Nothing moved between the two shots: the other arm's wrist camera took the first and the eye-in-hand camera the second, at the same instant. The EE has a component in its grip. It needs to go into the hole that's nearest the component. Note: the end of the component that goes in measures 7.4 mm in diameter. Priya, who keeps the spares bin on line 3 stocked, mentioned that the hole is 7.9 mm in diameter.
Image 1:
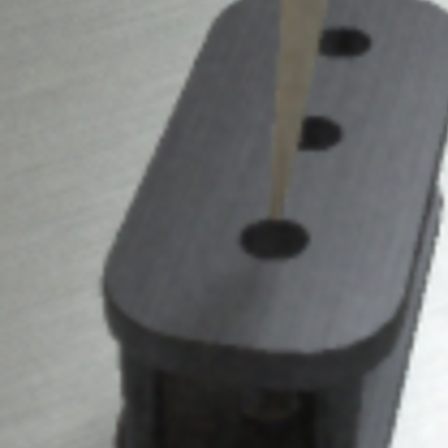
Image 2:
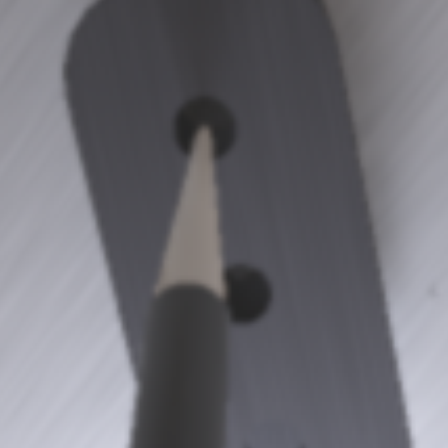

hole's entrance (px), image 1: (274, 239)
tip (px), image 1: (275, 217)
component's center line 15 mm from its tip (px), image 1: (294, 77)
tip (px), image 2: (203, 133)
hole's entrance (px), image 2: (204, 129)
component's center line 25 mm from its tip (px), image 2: (195, 229)
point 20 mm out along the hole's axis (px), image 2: (197, 157)
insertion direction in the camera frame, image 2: [0.01, -0.36, 0.93]
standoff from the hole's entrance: 0.3 cm
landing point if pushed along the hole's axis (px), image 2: (204, 130)
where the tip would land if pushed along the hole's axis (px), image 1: (274, 238)
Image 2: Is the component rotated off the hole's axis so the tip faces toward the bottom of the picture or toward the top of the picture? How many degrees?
14.8 deg up
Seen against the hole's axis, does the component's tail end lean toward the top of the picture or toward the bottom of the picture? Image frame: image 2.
down
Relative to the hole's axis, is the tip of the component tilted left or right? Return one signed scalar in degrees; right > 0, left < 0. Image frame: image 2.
-0.2
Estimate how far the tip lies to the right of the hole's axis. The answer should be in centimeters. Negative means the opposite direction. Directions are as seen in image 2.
0.0
